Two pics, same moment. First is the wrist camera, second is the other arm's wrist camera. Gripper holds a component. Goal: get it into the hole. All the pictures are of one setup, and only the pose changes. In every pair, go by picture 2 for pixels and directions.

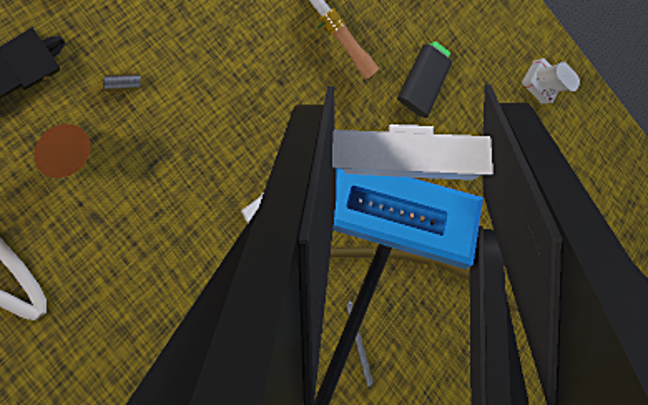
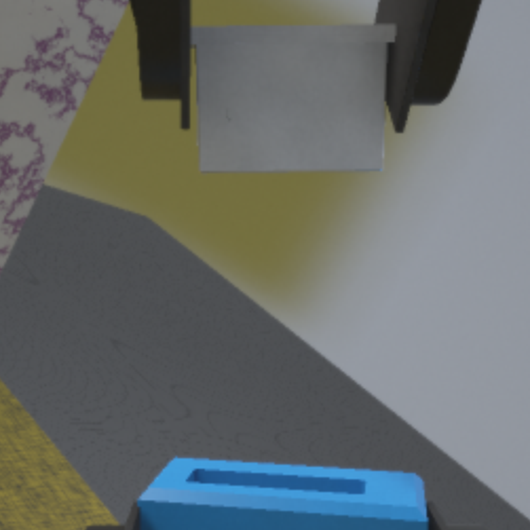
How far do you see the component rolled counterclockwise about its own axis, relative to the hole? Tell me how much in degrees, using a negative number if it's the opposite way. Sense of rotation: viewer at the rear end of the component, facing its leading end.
12

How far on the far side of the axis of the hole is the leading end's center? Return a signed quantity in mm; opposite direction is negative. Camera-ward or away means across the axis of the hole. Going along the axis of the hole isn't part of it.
3.0

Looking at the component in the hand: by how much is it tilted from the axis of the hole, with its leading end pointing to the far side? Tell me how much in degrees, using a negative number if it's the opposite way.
6
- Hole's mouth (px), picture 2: [275, 481]
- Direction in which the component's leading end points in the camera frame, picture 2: [0.01, 0.97, 0.25]

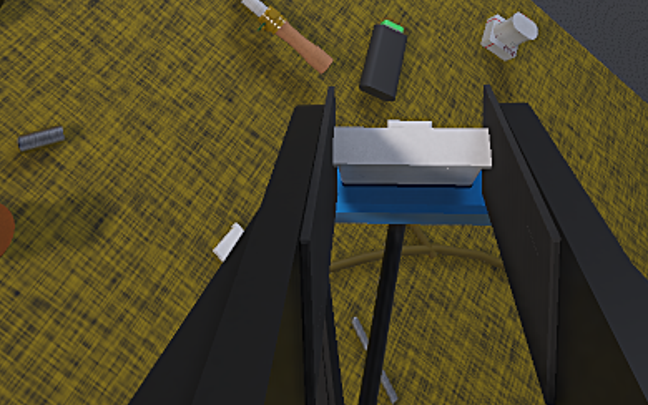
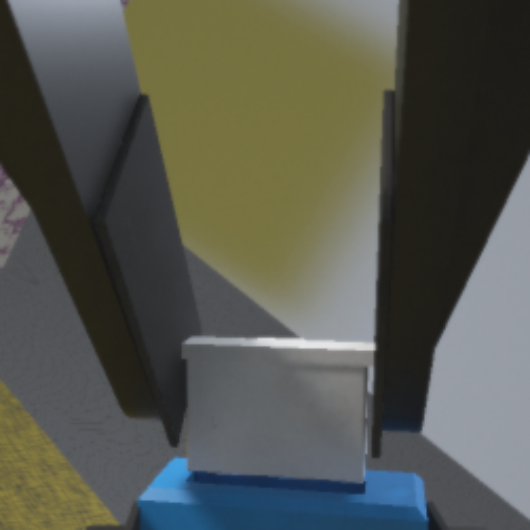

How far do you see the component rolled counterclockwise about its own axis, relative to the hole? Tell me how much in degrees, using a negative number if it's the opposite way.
0

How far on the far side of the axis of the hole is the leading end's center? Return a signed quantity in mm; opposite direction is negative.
0.1

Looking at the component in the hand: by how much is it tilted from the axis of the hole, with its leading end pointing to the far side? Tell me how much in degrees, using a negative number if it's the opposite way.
0
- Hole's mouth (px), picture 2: [275, 481]
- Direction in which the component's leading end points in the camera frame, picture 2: [0.00, 0.99, 0.15]

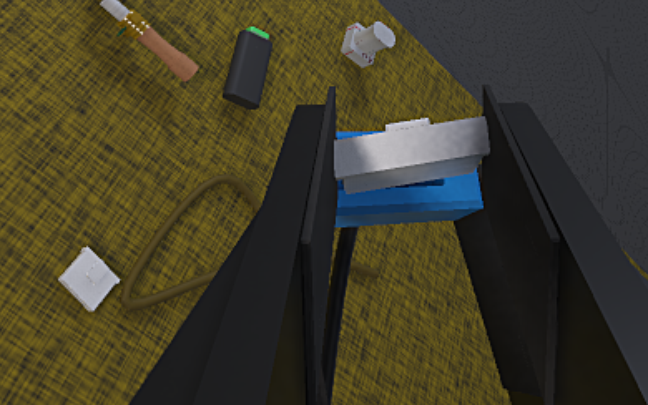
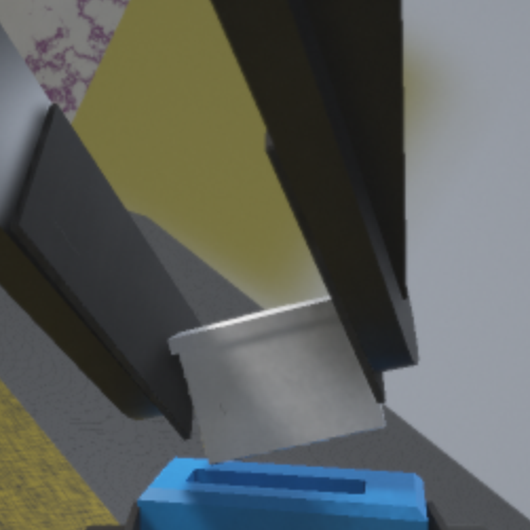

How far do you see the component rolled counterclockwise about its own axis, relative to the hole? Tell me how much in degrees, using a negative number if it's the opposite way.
4

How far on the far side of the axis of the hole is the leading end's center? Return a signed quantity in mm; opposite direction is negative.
-1.0

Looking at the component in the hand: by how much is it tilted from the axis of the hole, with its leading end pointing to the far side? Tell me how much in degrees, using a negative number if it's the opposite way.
-2
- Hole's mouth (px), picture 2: [275, 481]
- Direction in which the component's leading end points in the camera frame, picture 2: [0.25, 0.96, 0.10]

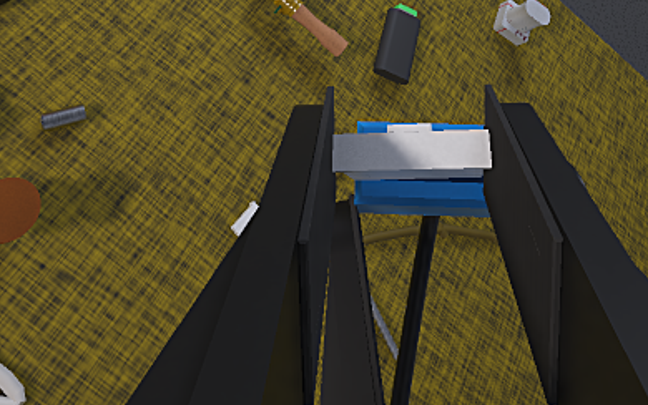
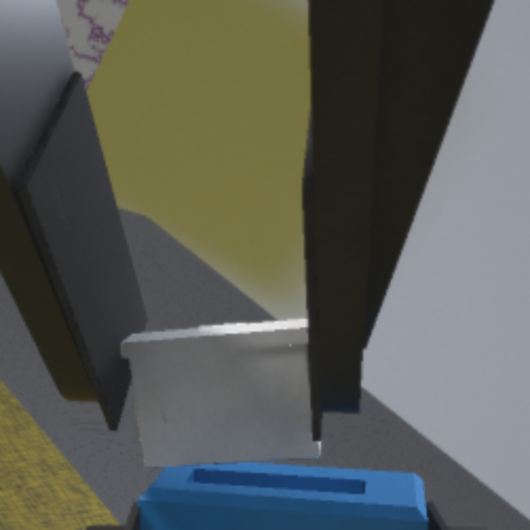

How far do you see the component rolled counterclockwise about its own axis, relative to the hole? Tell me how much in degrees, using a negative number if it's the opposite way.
2

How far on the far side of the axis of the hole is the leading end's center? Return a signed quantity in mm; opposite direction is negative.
0.7

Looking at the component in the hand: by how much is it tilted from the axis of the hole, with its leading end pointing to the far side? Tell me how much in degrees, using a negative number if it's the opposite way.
2
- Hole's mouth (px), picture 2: [275, 481]
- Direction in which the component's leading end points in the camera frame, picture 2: [0.11, 0.98, 0.19]

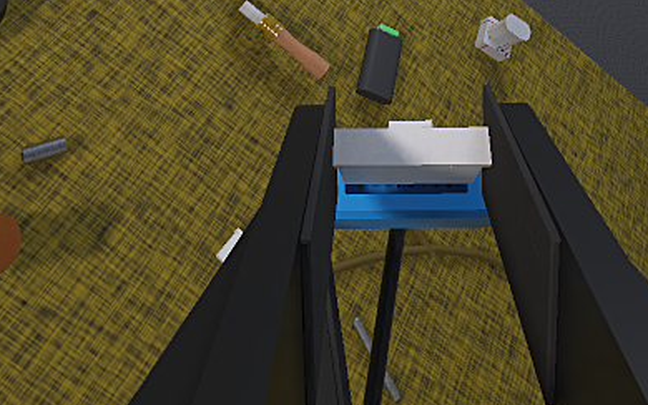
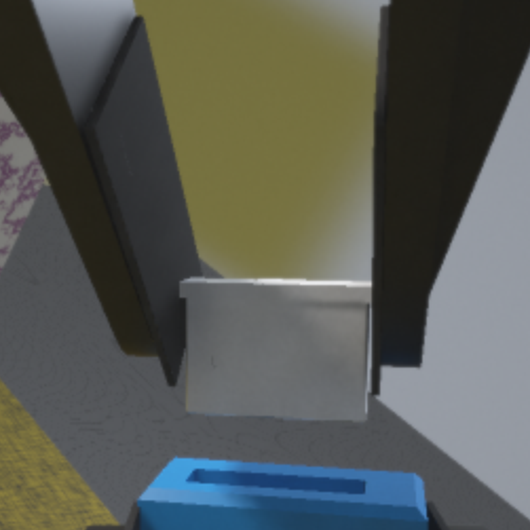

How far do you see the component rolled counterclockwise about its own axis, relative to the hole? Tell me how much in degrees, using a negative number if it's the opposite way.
0

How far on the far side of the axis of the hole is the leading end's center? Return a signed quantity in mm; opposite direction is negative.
0.0

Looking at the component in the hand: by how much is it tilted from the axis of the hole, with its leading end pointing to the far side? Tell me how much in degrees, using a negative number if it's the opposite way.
0
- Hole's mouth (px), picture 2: [275, 481]
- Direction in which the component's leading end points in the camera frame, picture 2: [0.00, 0.99, 0.15]
